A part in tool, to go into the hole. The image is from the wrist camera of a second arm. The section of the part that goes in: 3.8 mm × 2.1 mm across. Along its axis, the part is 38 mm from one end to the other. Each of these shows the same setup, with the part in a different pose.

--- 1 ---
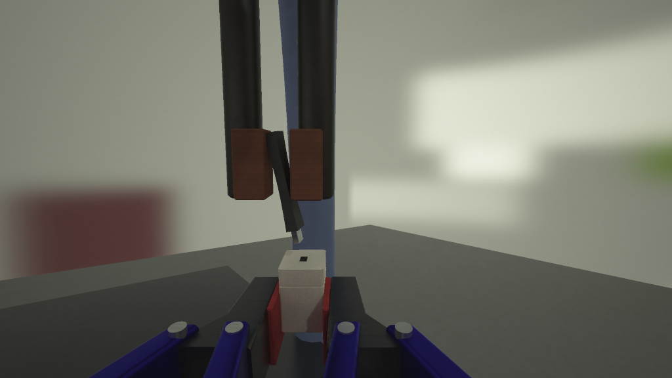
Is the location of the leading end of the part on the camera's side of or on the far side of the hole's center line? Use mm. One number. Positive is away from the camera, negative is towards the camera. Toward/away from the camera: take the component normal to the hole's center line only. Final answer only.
-1.3

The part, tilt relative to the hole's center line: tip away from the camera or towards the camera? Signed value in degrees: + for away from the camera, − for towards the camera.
-2

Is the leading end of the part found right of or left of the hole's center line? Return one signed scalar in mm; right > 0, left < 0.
-1.6
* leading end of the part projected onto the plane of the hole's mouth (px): (299, 260)
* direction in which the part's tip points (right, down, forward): [0.20, 0.97, 0.17]

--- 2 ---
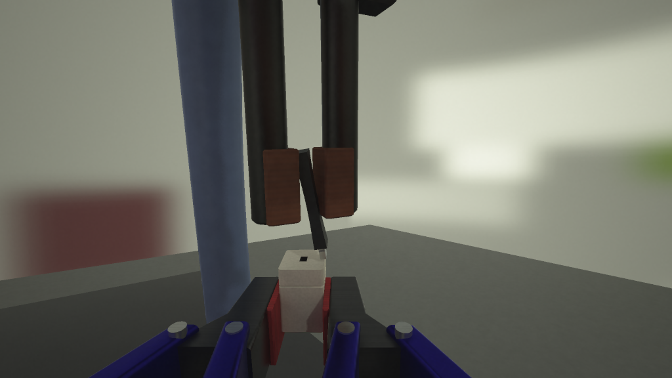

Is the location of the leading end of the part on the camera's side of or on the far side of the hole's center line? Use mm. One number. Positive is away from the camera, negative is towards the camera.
-2.2

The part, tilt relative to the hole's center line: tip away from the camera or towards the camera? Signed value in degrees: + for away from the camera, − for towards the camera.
7

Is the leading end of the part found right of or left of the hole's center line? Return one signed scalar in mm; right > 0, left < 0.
7.2
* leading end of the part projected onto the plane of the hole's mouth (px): (323, 260)
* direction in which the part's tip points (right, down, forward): [0.17, 0.93, 0.31]

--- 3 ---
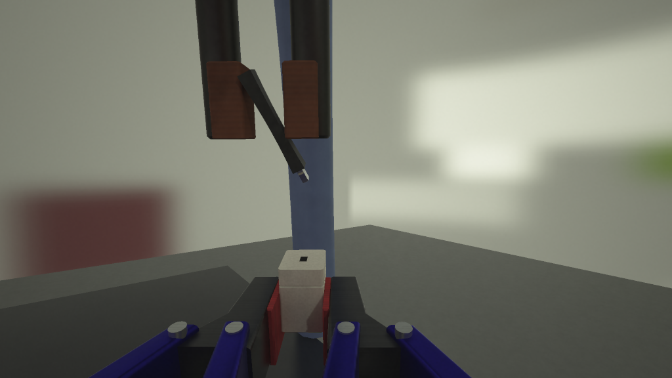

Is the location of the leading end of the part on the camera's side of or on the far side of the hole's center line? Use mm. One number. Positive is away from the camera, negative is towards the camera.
1.2

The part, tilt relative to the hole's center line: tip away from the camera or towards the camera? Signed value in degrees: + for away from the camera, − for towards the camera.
10

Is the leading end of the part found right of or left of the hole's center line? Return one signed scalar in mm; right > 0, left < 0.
1.6
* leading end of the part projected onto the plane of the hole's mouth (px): (308, 257)
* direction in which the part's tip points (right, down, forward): [0.43, 0.83, 0.37]

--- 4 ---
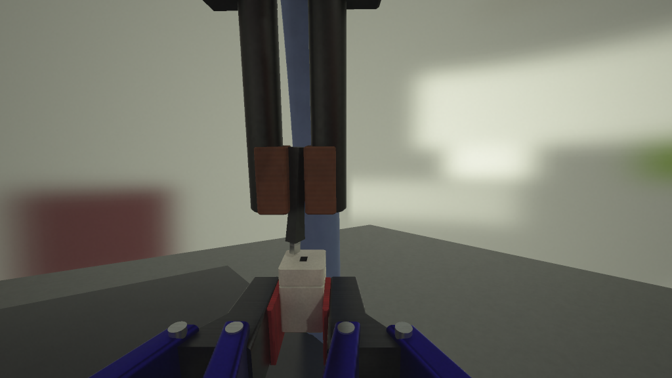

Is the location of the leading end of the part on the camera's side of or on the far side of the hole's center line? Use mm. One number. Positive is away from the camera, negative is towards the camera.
2.5

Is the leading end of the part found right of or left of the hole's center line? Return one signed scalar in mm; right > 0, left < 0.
-3.1
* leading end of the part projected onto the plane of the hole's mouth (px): (294, 256)
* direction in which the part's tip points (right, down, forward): [-0.06, 0.98, 0.18]

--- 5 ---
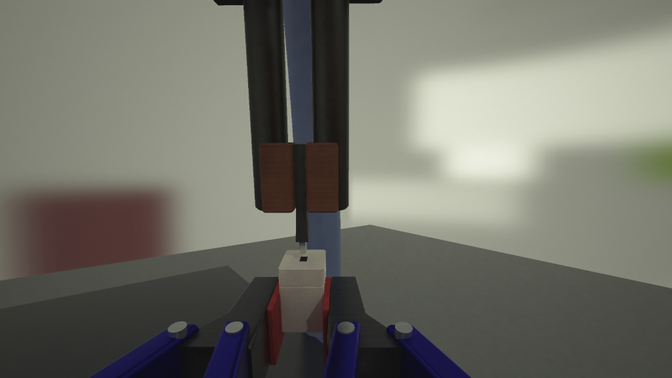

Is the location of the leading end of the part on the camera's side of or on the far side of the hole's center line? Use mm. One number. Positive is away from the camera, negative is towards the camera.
0.0

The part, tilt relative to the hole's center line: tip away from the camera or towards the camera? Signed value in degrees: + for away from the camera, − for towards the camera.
0

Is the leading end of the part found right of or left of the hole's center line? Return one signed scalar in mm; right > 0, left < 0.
0.0
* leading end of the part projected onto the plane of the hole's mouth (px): (303, 258)
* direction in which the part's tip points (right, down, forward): [0.01, 0.98, 0.18]

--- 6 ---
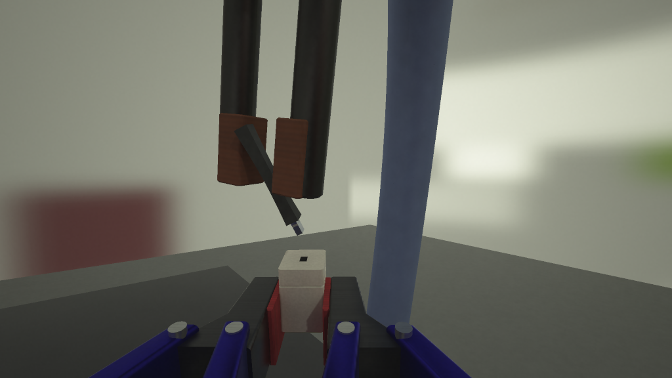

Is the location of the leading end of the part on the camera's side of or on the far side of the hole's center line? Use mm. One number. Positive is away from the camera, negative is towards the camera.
-5.2

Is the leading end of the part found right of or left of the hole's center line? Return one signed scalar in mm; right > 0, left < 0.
-0.7
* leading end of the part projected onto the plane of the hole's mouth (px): (301, 265)
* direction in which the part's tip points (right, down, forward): [0.44, 0.88, 0.19]

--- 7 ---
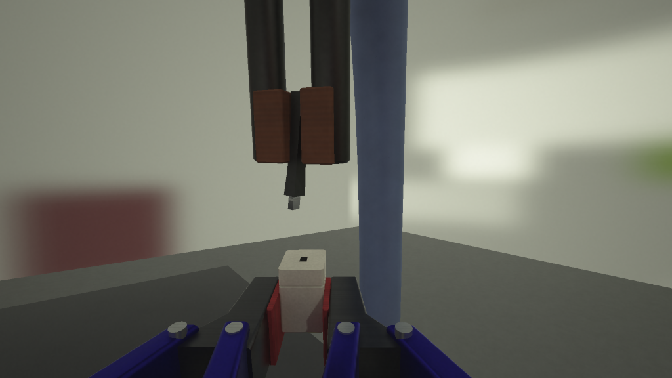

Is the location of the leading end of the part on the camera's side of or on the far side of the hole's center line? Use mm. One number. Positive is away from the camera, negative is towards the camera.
-1.5

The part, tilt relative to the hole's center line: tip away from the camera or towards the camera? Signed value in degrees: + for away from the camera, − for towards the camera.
-1

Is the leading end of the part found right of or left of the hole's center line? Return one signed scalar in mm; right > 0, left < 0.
-2.9
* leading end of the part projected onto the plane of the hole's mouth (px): (295, 261)
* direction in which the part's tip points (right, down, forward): [-0.09, 0.98, 0.15]

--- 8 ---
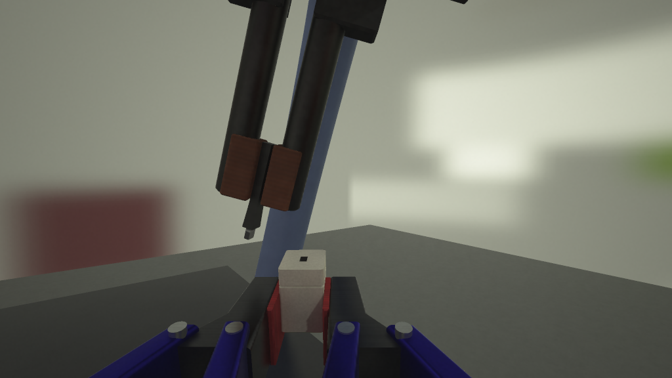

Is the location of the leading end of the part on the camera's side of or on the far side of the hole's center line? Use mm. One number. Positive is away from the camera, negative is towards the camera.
16.0

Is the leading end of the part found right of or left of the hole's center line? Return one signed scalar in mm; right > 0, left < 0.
-19.9
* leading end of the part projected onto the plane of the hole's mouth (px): (249, 247)
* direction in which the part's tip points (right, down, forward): [-0.26, 0.95, 0.17]
